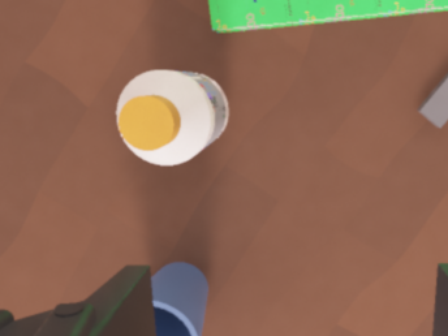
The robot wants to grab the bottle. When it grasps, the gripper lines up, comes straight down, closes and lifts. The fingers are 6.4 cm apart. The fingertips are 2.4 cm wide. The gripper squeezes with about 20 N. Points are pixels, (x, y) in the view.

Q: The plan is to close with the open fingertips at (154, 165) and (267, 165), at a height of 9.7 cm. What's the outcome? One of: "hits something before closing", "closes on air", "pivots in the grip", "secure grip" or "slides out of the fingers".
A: hits something before closing
